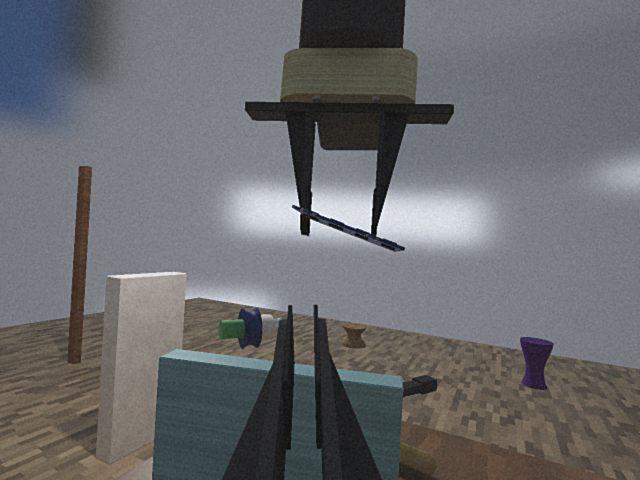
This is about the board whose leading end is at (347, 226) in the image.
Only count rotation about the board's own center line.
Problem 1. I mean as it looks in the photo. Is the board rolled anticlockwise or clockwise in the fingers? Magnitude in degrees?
clockwise, 18°
